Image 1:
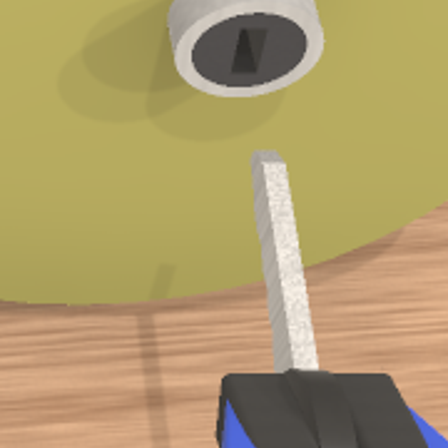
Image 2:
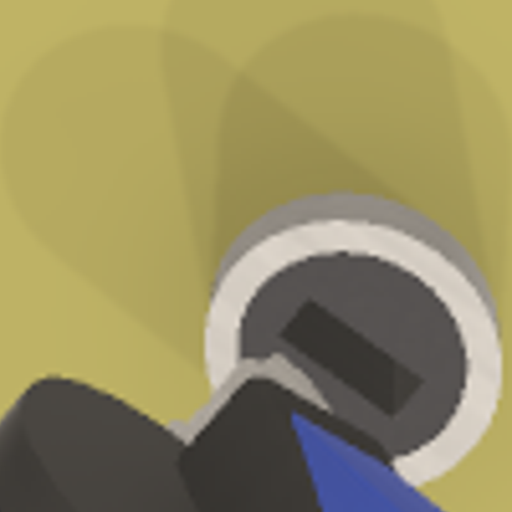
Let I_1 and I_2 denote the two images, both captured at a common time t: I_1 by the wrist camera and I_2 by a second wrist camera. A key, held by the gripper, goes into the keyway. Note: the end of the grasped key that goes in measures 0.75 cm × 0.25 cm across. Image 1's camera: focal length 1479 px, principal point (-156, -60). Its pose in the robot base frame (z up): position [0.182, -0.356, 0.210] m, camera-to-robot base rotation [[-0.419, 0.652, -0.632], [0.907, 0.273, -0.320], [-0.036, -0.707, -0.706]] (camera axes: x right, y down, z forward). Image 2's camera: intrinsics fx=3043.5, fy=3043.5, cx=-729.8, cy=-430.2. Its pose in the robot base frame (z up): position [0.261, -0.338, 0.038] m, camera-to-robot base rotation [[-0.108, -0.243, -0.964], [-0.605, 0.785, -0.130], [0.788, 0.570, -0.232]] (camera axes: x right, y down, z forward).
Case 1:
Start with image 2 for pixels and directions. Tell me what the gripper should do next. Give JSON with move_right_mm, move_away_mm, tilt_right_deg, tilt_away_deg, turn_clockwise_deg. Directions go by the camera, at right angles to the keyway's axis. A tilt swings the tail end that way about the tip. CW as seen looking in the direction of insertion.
{"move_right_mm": 4.0, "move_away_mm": 2.2, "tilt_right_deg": 6, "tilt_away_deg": 5, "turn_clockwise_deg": -2}
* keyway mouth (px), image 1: (248, 50)
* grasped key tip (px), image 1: (263, 155)
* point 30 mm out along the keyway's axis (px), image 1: (300, 268)
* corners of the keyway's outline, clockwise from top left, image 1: (240, 28), (268, 27), (257, 73), (230, 73)
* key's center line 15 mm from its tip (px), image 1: (281, 276)
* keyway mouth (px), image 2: (350, 357)
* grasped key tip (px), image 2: (278, 380)
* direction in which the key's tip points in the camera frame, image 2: [0.44, 0.00, 0.90]
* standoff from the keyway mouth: 11.9 mm
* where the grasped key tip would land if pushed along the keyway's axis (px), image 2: (285, 314)
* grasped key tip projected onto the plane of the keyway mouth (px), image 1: (244, 75)
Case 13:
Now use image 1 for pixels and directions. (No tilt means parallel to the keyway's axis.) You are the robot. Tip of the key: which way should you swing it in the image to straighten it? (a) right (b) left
b
